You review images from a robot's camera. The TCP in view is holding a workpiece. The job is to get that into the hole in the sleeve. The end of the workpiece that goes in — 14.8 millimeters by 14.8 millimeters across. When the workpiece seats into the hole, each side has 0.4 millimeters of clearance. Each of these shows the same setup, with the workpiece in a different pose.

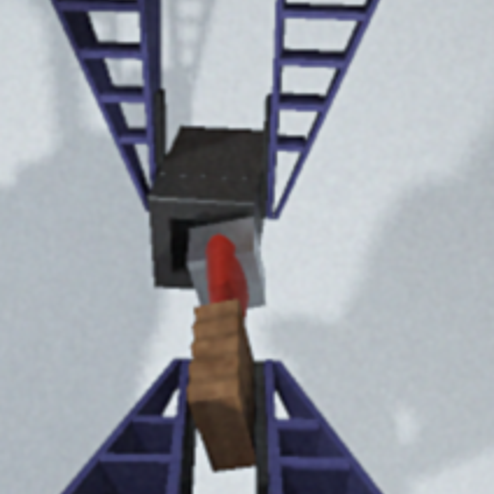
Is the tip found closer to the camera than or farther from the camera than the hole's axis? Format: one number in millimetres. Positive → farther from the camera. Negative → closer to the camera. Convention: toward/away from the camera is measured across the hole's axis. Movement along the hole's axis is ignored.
-5.6

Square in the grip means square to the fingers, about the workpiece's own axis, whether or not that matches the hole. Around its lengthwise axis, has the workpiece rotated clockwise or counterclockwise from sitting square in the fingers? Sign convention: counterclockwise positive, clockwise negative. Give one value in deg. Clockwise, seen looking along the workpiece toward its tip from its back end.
13
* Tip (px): (228, 248)

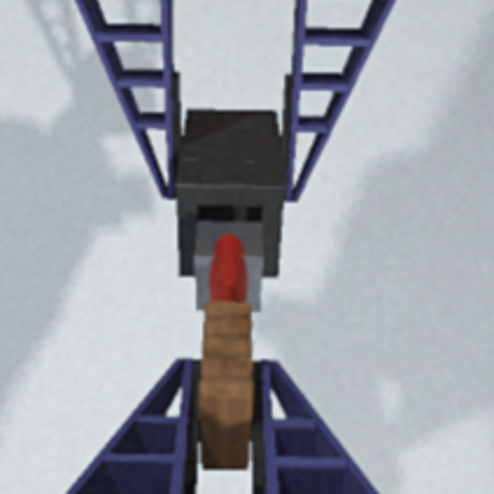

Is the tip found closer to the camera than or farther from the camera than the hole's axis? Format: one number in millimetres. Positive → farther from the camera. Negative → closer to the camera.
0.0

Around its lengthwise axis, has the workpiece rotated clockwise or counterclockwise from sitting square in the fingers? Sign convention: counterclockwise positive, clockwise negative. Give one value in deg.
0
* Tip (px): (229, 248)

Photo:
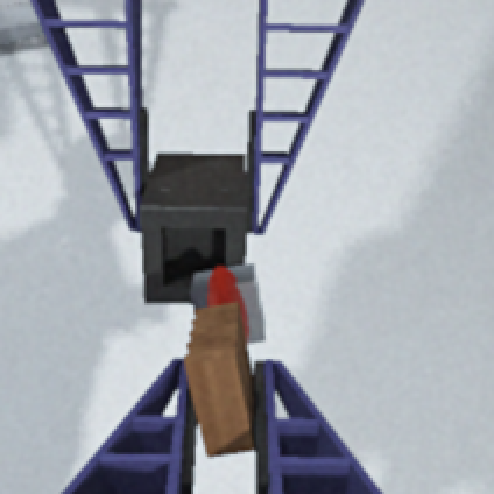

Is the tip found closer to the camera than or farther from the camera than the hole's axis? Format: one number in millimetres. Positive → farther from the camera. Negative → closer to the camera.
7.7

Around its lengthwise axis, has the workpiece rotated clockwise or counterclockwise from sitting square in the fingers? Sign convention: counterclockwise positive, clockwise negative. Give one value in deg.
12
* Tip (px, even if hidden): (230, 295)

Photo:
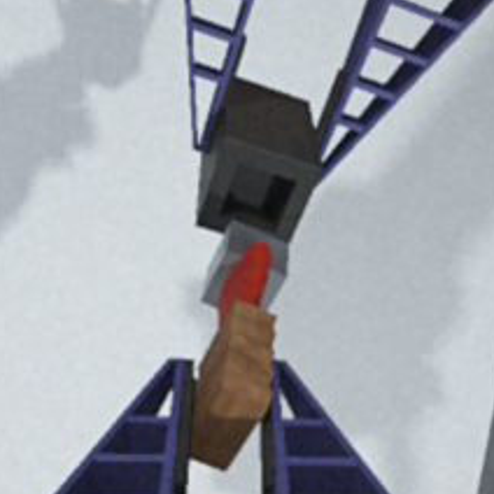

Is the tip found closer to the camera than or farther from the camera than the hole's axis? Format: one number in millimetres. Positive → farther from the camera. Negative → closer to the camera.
4.4

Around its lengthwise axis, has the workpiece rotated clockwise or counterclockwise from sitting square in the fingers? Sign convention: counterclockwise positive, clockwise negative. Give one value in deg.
-23
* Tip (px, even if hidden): (247, 255)

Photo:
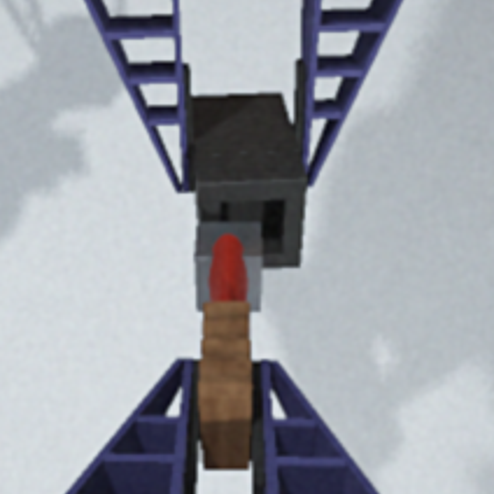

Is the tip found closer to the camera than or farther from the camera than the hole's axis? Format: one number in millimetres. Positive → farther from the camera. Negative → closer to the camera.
0.1

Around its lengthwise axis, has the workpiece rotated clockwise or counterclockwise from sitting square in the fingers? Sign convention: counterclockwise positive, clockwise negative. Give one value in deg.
2
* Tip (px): (229, 248)

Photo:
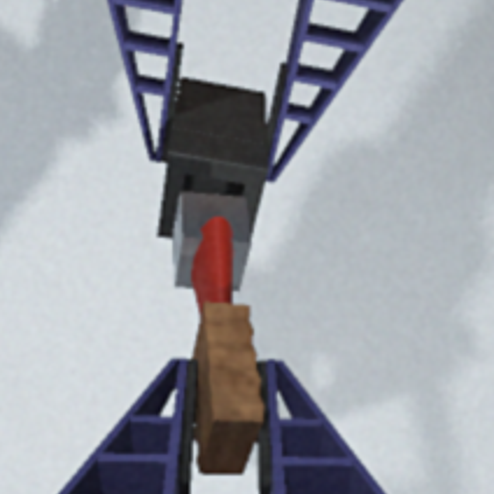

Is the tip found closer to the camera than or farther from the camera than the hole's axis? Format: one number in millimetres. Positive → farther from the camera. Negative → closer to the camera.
-10.9

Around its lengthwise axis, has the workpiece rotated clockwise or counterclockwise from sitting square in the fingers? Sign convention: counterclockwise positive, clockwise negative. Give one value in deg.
-9
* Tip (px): (207, 219)

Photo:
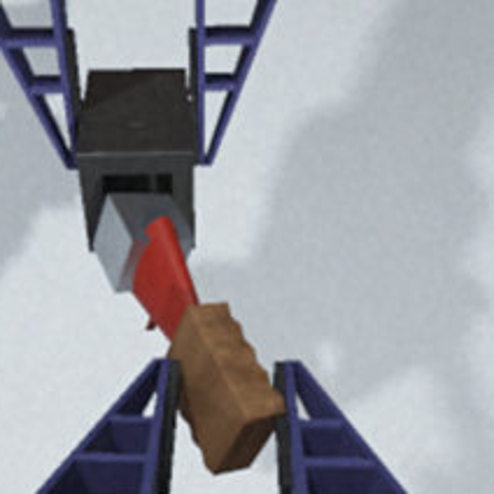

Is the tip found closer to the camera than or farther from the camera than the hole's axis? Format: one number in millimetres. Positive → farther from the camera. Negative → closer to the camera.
-0.1

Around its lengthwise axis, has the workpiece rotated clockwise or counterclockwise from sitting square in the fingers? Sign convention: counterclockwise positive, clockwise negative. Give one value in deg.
-22
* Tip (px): (130, 219)

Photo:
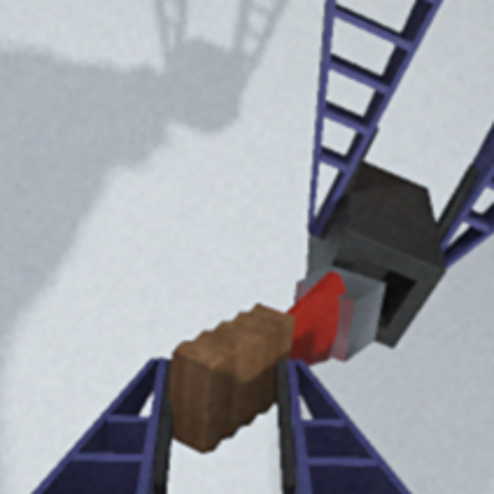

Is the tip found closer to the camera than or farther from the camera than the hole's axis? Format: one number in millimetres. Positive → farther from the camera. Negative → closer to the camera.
-2.7

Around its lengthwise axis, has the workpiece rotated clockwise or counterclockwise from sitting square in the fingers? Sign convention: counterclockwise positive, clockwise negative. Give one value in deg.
-5
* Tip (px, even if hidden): (352, 302)
